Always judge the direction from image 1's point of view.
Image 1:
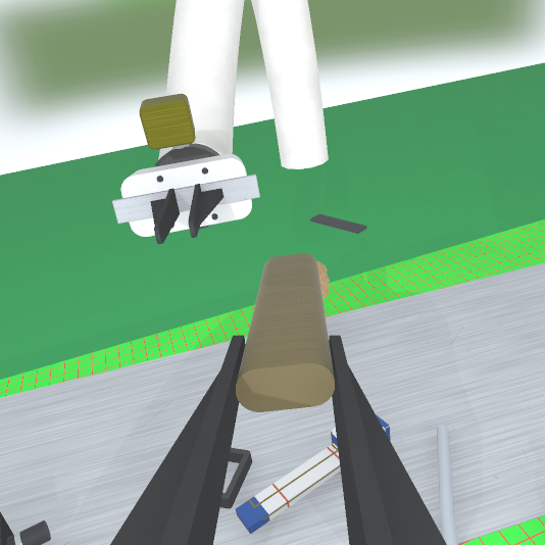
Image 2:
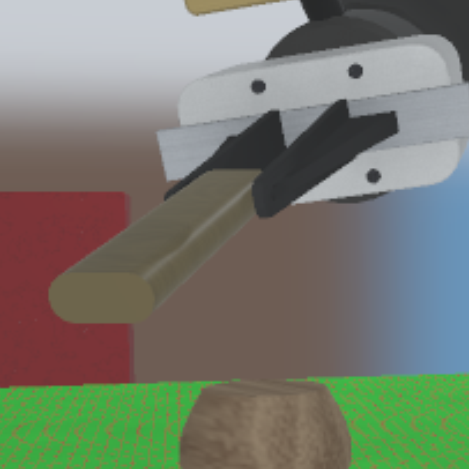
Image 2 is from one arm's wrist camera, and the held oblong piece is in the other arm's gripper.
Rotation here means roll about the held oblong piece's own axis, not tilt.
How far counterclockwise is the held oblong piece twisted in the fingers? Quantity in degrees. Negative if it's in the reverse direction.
7
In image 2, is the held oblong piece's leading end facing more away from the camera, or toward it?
Toward
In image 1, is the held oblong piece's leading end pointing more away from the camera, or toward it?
Away
